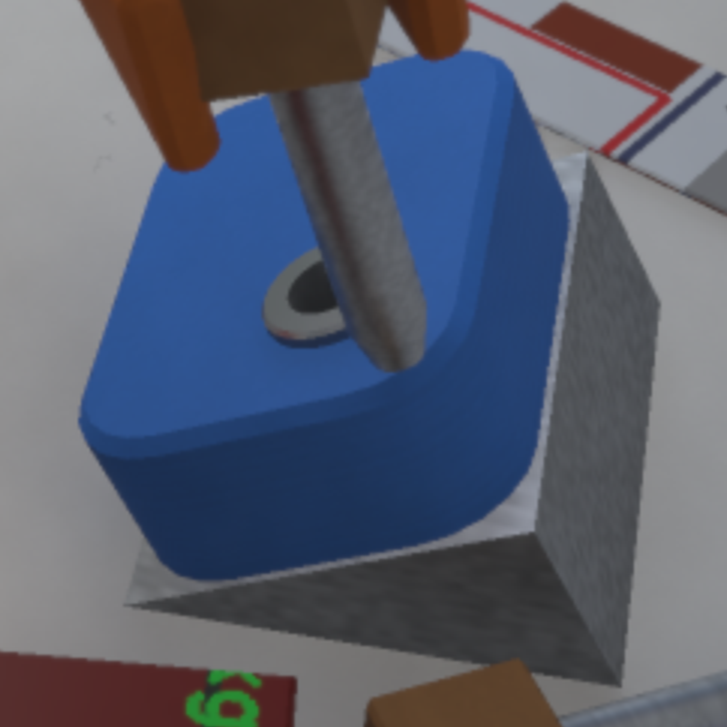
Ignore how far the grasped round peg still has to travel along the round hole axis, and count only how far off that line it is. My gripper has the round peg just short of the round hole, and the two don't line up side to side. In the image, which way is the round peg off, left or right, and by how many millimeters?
Right, 2.3 mm

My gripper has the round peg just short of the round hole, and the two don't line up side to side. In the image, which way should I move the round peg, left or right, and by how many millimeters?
Left, 2.3 mm

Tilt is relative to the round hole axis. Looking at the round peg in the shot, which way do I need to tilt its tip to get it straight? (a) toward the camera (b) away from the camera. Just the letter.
a

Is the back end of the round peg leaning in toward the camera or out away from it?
toward

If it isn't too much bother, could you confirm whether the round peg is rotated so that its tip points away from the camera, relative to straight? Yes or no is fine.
Yes

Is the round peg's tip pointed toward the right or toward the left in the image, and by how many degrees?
Toward the left, 7°

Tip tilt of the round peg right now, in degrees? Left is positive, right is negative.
+7°

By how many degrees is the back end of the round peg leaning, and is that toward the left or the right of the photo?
7°, toward the right.

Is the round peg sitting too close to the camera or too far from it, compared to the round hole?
Too close

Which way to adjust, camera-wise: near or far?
Far.

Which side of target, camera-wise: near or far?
Near.
